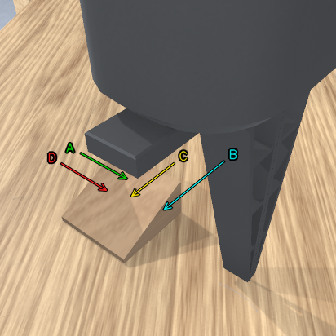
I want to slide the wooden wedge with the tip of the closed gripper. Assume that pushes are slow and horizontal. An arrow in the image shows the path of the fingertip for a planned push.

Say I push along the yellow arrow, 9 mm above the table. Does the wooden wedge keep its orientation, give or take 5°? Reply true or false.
true
